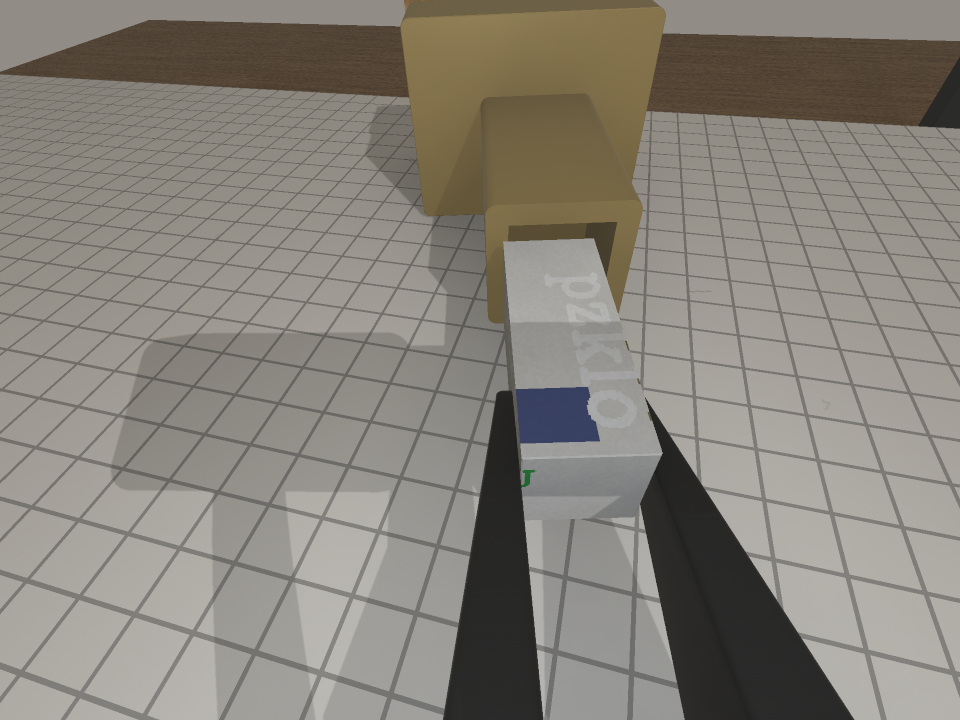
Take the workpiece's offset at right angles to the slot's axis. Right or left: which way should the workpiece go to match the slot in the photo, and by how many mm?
Right, 3.5 mm
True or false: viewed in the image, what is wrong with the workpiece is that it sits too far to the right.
False
